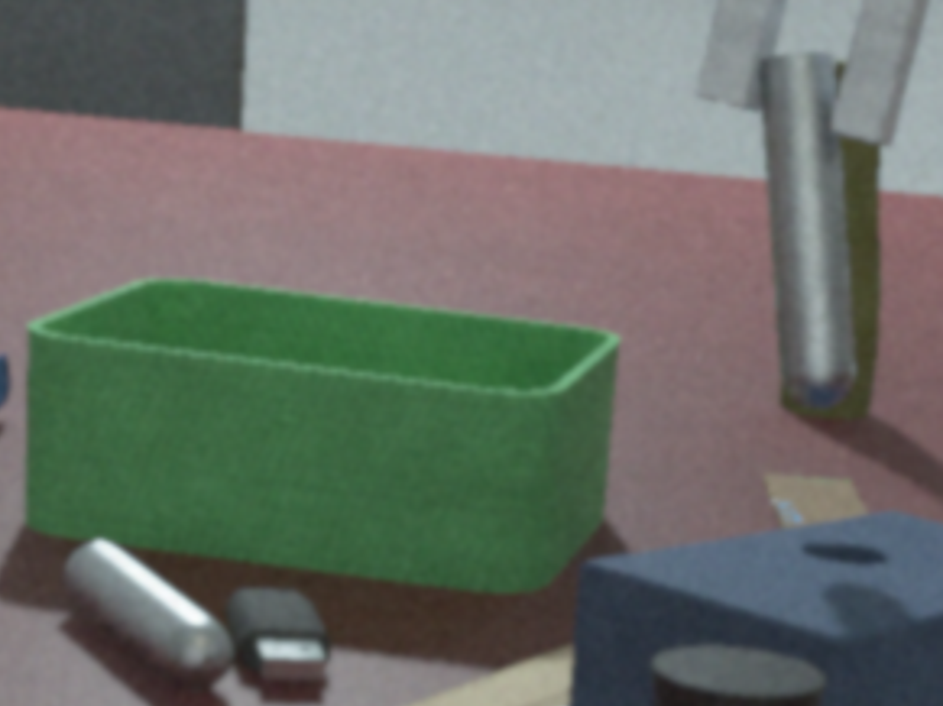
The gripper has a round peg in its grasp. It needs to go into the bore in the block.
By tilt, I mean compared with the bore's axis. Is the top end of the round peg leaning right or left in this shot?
Left.
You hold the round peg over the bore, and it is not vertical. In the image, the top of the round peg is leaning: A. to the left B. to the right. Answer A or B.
A
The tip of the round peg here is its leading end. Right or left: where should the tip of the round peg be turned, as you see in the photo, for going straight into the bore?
left
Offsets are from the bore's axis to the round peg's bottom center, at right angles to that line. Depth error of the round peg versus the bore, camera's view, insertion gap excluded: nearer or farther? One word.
farther
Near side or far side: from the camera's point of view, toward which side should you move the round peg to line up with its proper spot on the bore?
Near side
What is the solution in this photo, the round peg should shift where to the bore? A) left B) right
B
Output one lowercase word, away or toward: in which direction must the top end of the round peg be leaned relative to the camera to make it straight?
toward
